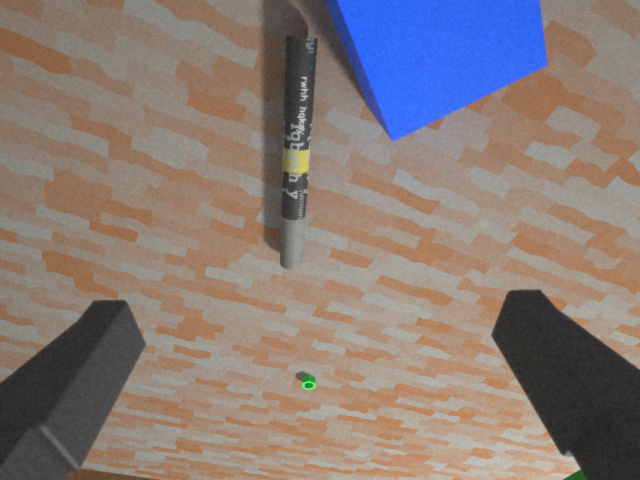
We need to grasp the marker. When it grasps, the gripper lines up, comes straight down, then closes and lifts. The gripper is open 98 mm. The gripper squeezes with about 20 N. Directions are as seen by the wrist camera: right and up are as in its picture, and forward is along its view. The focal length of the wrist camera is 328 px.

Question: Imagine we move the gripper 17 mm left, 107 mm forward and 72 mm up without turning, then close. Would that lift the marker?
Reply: Yes

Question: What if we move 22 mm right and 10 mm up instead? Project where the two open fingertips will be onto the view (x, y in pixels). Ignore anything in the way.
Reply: [218, 284] and [577, 276]

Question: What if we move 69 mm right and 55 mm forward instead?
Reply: [365, 291] and [586, 285]
